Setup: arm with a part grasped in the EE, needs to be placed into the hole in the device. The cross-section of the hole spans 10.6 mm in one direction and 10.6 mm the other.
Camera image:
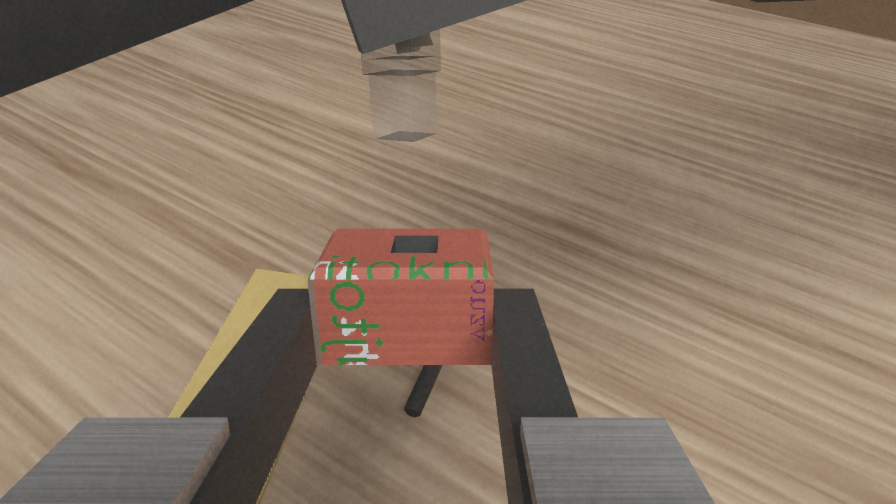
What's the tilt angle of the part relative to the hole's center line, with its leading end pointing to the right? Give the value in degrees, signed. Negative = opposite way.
1.4

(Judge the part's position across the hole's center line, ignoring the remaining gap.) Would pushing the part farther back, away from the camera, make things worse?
Yes

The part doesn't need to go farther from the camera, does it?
No, it doesn't.

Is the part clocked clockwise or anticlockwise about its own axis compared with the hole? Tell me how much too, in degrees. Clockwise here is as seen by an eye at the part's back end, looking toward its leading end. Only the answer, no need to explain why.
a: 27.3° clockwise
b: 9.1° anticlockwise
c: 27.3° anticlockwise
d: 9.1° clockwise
a

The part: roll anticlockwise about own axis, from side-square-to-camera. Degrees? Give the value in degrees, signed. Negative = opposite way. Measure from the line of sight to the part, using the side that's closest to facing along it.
-32.4

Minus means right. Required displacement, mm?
-1 mm

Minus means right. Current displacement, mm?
1 mm
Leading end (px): (406, 136)
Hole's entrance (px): (415, 243)
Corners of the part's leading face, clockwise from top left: (375, 138), (399, 130), (436, 133), (413, 142)
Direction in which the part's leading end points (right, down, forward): [0.03, 0.93, 0.38]
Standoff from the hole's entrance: 25 mm
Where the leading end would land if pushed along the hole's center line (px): (409, 240)
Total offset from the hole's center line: 3 mm
